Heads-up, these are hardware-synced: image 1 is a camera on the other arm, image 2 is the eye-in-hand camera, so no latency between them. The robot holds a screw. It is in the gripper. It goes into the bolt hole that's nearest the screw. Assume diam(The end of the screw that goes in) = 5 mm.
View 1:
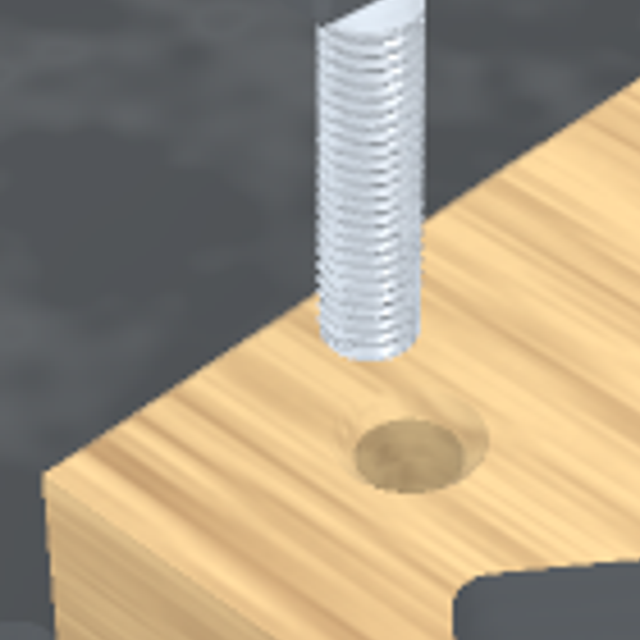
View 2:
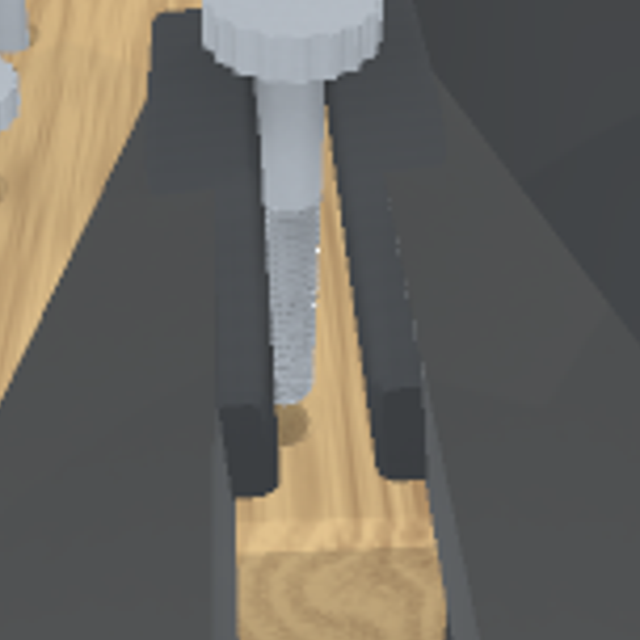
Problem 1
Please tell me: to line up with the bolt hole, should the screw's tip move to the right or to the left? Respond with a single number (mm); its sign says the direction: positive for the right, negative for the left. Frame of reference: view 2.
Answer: -0.5
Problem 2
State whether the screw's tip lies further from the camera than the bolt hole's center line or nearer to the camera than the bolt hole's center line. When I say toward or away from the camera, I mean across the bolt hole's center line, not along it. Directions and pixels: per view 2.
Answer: nearer
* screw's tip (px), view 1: (369, 330)
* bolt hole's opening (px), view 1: (409, 438)
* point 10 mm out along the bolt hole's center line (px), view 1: (412, 281)
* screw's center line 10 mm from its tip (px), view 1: (370, 165)
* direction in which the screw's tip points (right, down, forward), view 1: [0.01, 0.71, 0.71]
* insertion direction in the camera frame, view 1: [0.01, 0.71, 0.71]
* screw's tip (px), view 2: (282, 383)
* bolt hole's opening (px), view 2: (276, 410)
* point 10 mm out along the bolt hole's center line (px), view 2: (278, 321)
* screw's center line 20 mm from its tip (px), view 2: (287, 182)
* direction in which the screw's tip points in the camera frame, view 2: [-0.03, 0.87, 0.50]
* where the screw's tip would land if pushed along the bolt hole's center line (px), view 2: (281, 433)
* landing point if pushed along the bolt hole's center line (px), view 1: (369, 418)
